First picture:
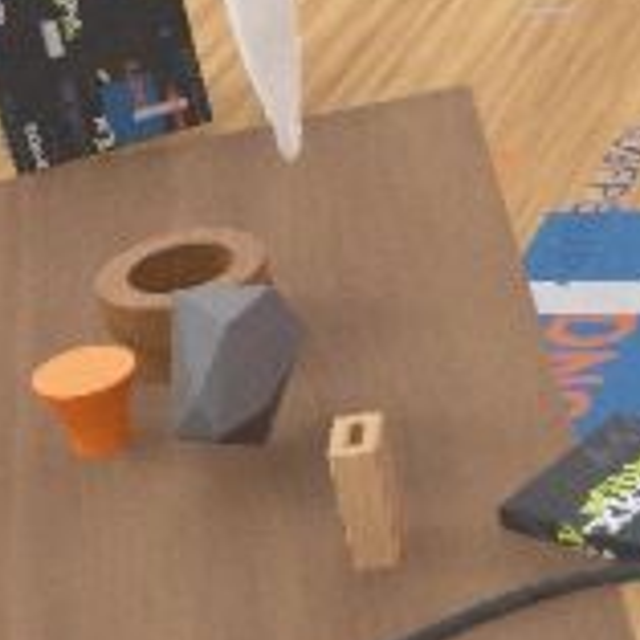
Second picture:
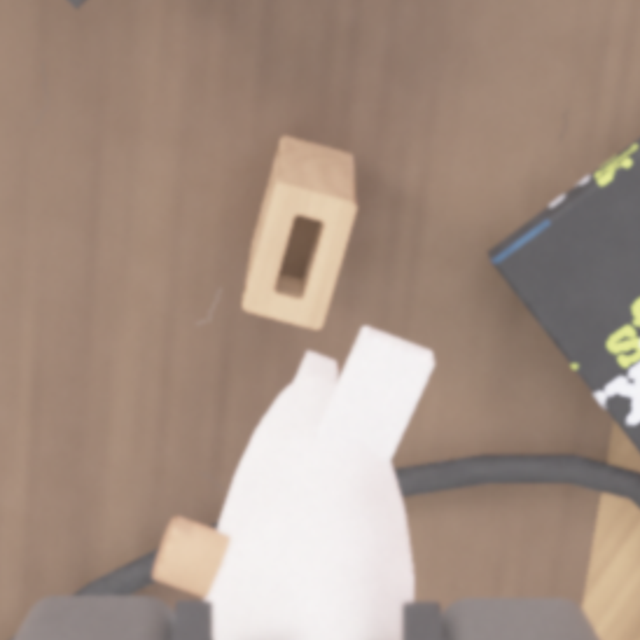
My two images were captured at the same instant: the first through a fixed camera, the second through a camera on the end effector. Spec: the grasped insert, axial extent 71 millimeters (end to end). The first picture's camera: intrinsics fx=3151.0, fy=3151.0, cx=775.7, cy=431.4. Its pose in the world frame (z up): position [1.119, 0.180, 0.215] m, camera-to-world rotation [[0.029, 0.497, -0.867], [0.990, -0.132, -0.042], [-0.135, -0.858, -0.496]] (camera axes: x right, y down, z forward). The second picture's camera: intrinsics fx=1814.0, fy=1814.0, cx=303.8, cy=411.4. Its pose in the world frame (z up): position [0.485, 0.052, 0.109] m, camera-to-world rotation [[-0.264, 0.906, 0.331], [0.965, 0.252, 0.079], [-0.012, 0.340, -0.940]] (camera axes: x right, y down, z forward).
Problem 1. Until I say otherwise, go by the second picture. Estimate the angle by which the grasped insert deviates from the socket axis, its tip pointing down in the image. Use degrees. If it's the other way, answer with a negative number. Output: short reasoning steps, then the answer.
Tip at (302, 386)
30 mm back along its center line: (304, 535)
If it were straight, that would be at (296, 523)
The difference has a component of 12.5 px down in the image
At about 12.76 px/mm, that's 12.5 / 12.76 = 1.0 mm
Its tail end leans asin(1.0 / 30) = 2° that way, so its tip points up in the image
Final answer: -2

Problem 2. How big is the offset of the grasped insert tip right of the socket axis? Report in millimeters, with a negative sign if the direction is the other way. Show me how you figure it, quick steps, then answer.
Tip at (302, 386), socket at (298, 257)
Gap along the axis ≈ 63.1 mm
Pushed straight in, it lands at (308, 215)
Its miss has a component of 10.0 px right
Scale that way ≈ 8.29 px/mm
Offset = 10.0 / 8.29 = 1.2 mm
Final answer: 1.2

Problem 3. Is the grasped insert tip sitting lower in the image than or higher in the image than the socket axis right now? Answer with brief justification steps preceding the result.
Tip at (302, 386), socket at (298, 257)
Gap along the axis ≈ 63.1 mm
Pushed straight in, it lands at (308, 215)
Its miss has a component of 42.2 px up in the image
Scale that way ≈ 8.07 px/mm
Offset = 42.2 / 8.07 = 5.2 mm
Final answer: Higher

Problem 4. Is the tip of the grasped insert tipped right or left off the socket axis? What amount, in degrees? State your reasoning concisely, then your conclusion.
Tip at (302, 386)
30 mm back along its center line: (304, 535)
If it were straight, that would be at (296, 523)
The difference has a component of 7.5 px right
At about 13.89 px/mm, that's 7.5 / 13.89 = 0.5 mm
Its tail end leans asin(0.5 / 30) = 1° that way, so its tip points left
Final answer: 1° left

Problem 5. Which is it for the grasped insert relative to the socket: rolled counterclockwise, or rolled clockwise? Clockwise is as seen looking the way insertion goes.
Clockwise
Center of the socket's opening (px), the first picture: (355, 434)
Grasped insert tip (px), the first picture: (293, 154)
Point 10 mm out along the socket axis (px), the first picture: (345, 393)
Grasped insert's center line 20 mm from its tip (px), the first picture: (274, 64)
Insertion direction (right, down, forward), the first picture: [0.14, 0.86, 0.50]
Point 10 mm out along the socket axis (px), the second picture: (297, 279)
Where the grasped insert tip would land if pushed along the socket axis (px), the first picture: (356, 421)
